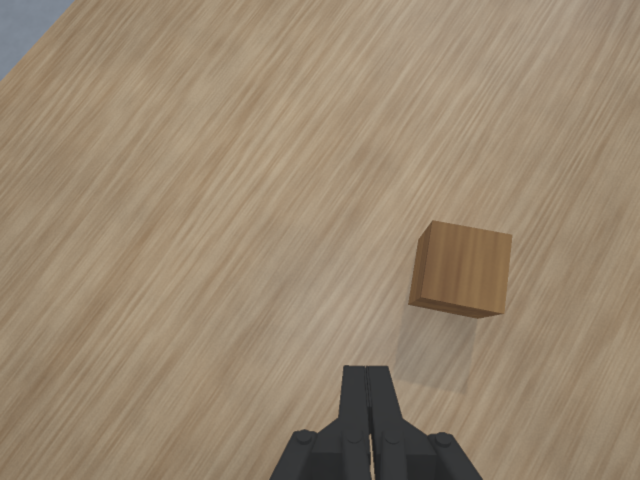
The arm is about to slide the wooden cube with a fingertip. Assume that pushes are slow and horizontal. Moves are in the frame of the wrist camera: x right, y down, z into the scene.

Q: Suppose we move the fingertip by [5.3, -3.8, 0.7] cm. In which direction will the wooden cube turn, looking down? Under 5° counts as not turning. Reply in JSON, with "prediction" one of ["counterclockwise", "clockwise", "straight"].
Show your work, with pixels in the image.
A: The push goes from [365, 379] to [493, 280].
In the image, it goes mostly right.
The center of mass is at [456, 272]. Projected to the push's height, it's at [463, 267].
The push's line passes below the center of mass.
Pushing right, below the center of mass, turns it counterclockwise.
Answer: {"prediction": "counterclockwise"}

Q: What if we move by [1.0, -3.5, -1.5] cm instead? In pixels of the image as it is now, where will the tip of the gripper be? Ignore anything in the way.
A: [399, 294]

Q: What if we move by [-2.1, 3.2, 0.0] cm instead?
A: [312, 460]

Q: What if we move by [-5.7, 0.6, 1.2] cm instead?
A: [226, 383]
